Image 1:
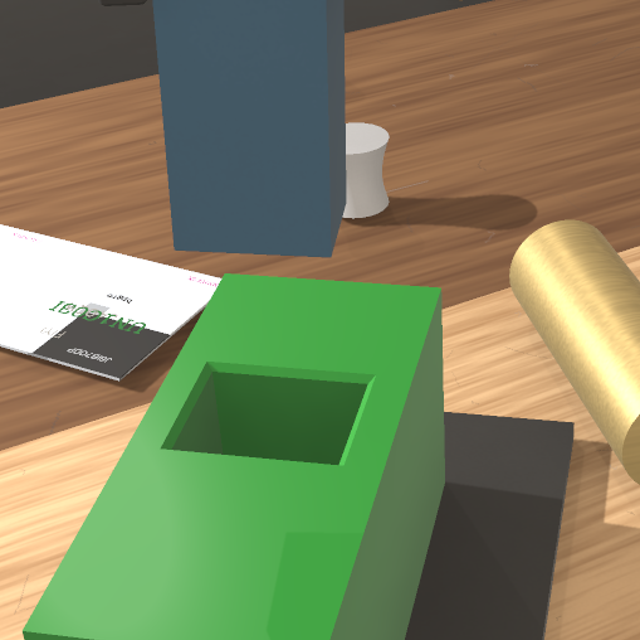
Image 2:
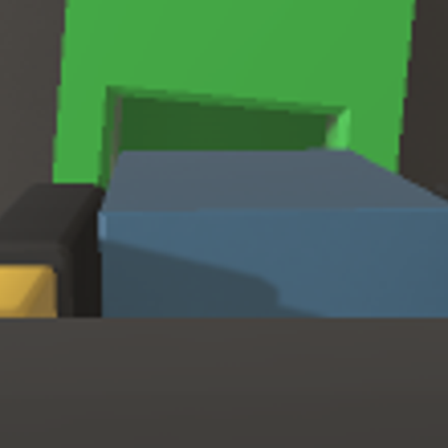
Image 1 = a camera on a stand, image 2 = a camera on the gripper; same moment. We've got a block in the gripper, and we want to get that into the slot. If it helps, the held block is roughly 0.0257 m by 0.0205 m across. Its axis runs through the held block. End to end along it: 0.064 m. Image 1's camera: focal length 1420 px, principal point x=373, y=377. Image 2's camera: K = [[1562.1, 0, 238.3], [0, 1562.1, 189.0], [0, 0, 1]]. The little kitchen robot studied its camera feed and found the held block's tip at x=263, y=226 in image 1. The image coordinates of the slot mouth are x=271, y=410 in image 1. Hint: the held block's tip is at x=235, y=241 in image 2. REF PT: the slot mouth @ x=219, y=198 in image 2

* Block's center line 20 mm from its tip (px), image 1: x=257, y=113
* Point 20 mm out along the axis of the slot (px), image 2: x=219, y=220
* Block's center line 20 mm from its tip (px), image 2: x=246, y=266
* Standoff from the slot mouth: 37.7 mm
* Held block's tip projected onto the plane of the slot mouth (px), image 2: x=231, y=196
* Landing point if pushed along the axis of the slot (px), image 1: x=281, y=409

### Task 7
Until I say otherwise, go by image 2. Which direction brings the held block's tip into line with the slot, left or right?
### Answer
Left

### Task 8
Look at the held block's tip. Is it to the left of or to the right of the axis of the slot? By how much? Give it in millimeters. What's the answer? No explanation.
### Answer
1.7 mm right

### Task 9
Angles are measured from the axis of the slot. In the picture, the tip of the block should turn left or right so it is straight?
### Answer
right

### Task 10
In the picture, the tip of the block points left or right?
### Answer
left

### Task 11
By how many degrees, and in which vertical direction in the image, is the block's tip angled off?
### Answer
2.2° down

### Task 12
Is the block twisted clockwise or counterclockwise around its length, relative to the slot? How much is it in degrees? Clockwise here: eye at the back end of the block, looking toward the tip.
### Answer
5.7° counterclockwise

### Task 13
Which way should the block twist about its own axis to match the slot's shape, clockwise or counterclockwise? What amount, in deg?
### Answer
5.7° clockwise

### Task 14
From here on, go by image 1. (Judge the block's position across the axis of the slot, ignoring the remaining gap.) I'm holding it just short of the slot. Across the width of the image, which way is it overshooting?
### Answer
To the right.

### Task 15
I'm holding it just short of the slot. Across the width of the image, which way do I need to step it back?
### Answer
To the left.
